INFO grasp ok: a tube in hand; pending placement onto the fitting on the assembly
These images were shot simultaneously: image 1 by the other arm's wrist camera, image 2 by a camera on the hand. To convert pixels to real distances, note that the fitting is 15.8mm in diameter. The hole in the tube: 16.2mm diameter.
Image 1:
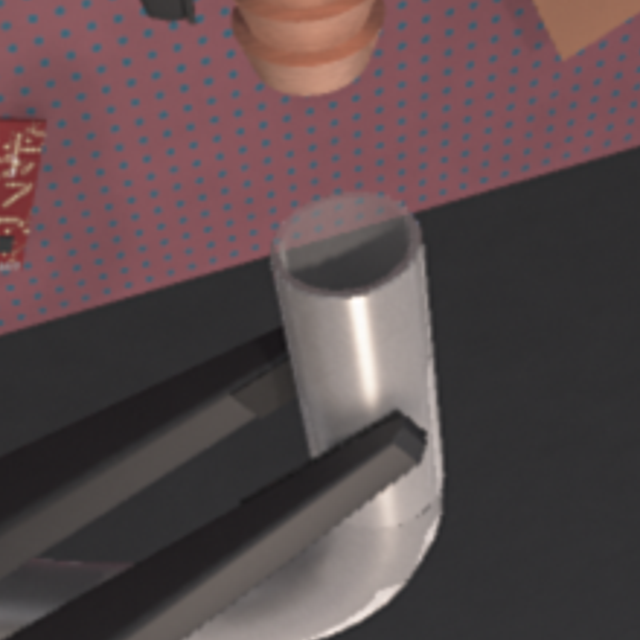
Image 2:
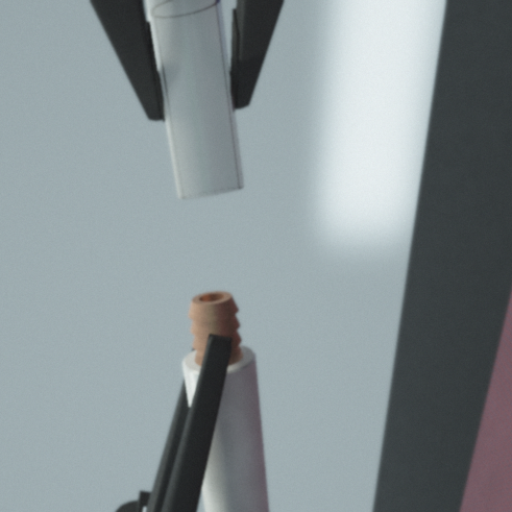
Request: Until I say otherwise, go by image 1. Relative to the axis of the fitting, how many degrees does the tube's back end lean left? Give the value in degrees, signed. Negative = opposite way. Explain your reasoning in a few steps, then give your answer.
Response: Leading end at (345, 242)
30 mm back along its center line: (369, 407)
If it were straight, that would be at (354, 403)
The difference has a component of 14.1 px right
At about 7.14 px/mm, that's 14.1 / 7.14 = 2.0 mm
Its back end leans asin(2.0 / 30) = 4° that way, so its leading end points left
Answer: -4

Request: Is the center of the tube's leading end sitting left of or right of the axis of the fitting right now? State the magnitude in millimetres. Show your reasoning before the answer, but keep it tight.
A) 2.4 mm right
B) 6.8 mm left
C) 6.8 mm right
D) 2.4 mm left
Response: Leading end at (345, 242), fitting at (310, 55)
Gap along the axis ≈ 29.8 mm
Pushed straight on, it lands at (332, 30)
Its miss has a component of 23.1 px right
Scale that way ≈ 9.51 px/mm
Offset = 23.1 / 9.51 = 2.4 mm
Answer: A

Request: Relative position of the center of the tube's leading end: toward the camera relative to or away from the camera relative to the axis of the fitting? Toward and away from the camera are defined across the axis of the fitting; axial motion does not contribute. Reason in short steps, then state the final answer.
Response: Image 1: leading end at (345, 242), fitting at (310, 55)
Image 2: leading end at (211, 193), fitting at (211, 297)
Let g be the gap along the axis, d the offset away from image 1's camera, and s the offset to the right in image 1
s ≈ 2.4 mm
In image 1 it looks 21.5 mm out along the axis: 0.8 g - 0.61 d + 0.01 s = 21.5
In image 2 it looks 3.5 mm across the axis (right is positive): 1.0 d - 0.08 s = 3.5
Solving: g = 29.7 mm, d = 3.7 mm
Answer: away

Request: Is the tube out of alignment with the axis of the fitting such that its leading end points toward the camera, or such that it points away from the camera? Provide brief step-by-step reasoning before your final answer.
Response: Leading end at (345, 242)
30 mm back along its center line: (369, 407)
If it were straight, that would be at (354, 403)
The difference has a component of 4.7 px toward the camera
At about 5.52 px/mm, that's 4.7 / 5.52 = 0.9 mm
Its back end leans asin(0.9 / 30) = 2° that way, so its leading end points away from the camera
Answer: away
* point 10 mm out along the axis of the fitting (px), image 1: (316, 133)
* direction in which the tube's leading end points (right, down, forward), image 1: [-0.14, -0.51, -0.85]
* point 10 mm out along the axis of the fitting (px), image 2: (207, 265)
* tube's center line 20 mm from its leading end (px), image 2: (200, 116)
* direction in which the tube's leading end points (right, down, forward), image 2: [0.17, 0.91, 0.37]
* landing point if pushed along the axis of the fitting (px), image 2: (222, 293)

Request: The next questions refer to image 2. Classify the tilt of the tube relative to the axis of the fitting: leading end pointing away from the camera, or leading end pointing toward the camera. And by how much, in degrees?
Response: 4° toward
